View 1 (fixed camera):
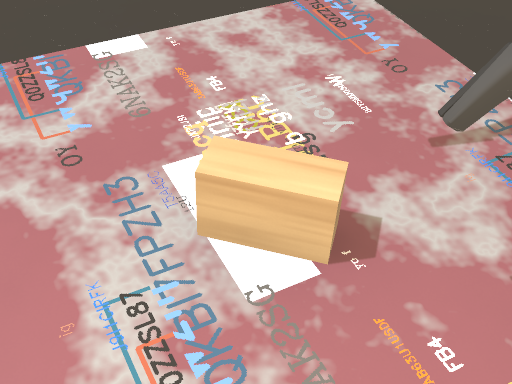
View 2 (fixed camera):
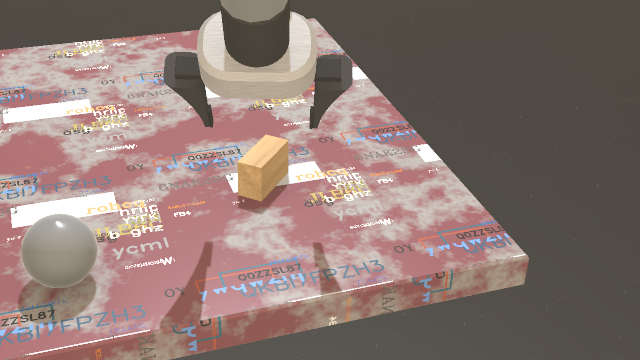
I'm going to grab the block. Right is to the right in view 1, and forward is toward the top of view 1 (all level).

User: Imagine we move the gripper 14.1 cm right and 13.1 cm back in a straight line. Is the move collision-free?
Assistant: Yes.
